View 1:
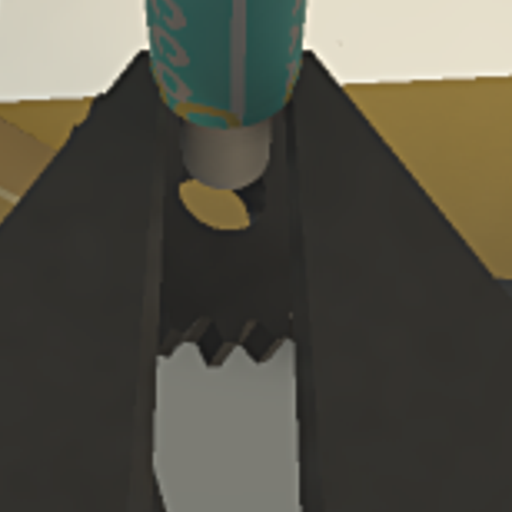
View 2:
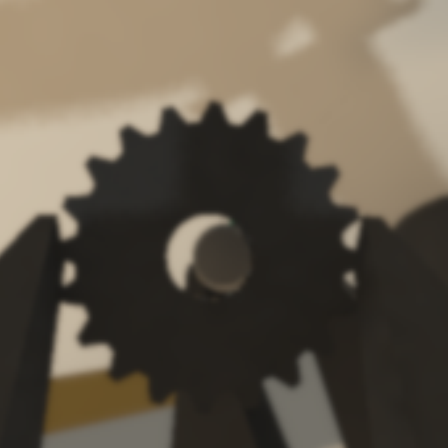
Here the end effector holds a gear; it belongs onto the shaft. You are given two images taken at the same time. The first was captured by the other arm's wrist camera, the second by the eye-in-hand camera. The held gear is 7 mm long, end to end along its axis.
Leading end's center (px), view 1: [223, 188]
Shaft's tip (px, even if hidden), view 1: [225, 154]
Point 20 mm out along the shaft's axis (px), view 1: [225, 227]
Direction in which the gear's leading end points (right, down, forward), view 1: [0.28, -0.58, -0.76]
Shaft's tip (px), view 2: [222, 257]
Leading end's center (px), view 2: [209, 256]
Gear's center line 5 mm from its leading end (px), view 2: [209, 255]
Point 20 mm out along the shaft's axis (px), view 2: [179, 255]
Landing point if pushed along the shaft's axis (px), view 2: [225, 257]
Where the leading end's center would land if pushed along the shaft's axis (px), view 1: [222, 156]
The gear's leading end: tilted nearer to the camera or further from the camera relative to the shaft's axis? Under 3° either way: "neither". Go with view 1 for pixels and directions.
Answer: Further
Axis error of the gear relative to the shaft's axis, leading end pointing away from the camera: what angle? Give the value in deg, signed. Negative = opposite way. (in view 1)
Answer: +4
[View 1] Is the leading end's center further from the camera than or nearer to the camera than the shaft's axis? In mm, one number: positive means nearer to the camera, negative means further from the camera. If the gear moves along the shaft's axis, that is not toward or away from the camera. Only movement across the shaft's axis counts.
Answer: 0
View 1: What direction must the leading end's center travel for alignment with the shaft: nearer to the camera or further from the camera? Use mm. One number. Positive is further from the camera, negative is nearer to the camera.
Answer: 0
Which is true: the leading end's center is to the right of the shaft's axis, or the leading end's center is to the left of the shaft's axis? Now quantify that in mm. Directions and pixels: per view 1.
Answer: 0 mm
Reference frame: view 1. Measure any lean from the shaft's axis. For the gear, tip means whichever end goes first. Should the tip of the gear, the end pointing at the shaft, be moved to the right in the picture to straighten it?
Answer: No
